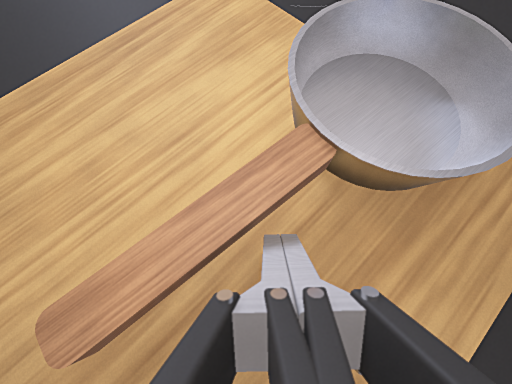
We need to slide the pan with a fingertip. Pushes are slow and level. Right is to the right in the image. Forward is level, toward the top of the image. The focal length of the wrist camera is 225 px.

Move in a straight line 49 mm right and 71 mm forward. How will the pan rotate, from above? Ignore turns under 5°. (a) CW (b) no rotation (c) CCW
b

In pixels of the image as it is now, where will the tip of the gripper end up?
[359, 129]
